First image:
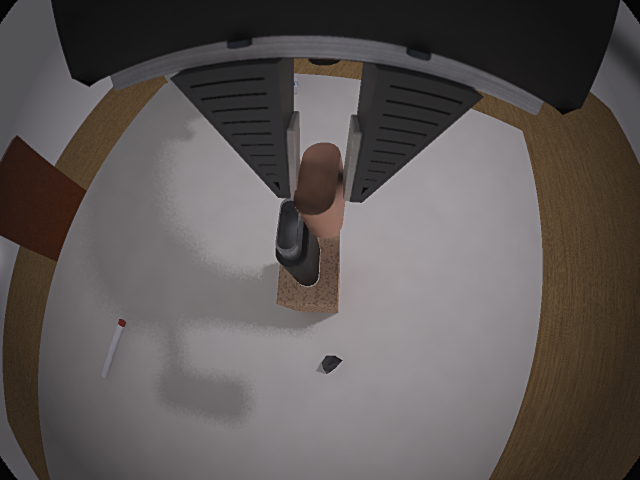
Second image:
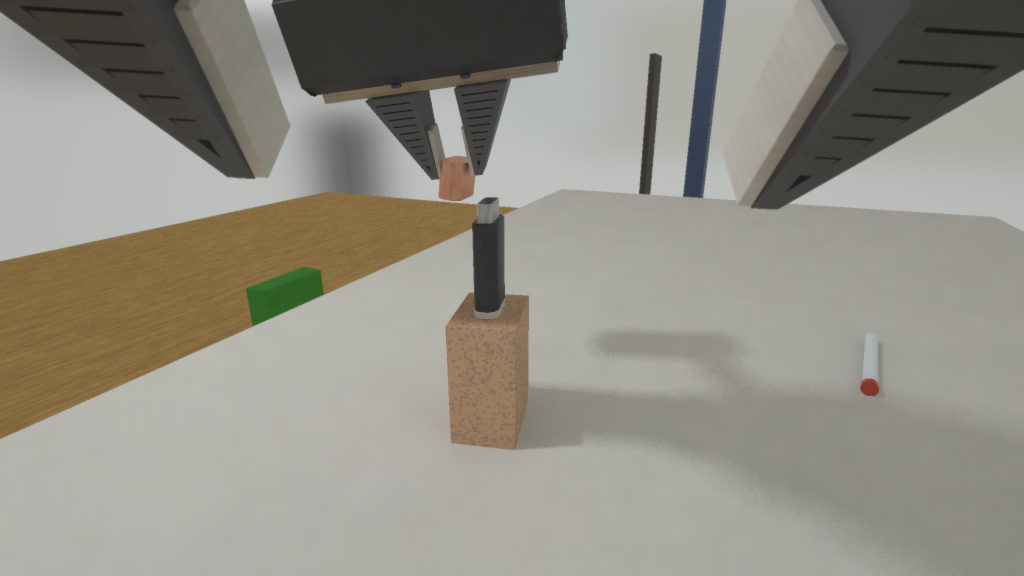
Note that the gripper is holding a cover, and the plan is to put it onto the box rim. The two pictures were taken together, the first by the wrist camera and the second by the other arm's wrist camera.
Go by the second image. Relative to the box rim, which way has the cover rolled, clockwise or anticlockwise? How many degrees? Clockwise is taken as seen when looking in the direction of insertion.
5° clockwise
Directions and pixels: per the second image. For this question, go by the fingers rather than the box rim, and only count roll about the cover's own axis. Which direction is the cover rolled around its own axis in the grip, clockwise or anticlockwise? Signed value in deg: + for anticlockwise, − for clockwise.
-5
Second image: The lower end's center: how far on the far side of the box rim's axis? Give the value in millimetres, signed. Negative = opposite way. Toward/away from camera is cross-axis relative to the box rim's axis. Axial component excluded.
-3.2
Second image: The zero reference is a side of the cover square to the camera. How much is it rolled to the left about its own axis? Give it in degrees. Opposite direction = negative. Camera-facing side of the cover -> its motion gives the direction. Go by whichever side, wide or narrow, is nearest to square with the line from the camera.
20
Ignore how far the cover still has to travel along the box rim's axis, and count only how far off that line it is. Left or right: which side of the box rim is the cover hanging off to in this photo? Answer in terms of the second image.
left
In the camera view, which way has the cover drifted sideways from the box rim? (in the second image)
To the left
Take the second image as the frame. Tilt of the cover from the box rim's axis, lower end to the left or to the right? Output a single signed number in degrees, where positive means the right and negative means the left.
-7
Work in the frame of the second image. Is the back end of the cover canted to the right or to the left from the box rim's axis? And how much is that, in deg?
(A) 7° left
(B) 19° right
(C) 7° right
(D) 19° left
C
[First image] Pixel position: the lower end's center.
[328, 203]
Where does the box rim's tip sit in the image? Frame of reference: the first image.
[288, 223]
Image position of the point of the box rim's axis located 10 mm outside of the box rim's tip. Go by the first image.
[282, 212]
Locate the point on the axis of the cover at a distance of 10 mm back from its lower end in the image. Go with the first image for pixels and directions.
[323, 190]
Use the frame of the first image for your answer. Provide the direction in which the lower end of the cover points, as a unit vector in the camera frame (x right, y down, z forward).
[0.20, 0.34, 0.92]
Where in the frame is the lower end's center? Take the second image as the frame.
[456, 196]
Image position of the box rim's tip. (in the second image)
[488, 200]
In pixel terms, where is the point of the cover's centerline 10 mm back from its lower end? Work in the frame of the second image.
[457, 177]
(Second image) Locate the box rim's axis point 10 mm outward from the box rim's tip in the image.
[487, 182]
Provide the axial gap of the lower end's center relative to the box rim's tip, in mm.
3.5
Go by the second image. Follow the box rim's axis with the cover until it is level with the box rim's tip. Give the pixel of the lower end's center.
[456, 202]
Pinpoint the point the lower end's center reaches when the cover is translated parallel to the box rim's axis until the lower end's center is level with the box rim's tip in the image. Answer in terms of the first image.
[328, 208]
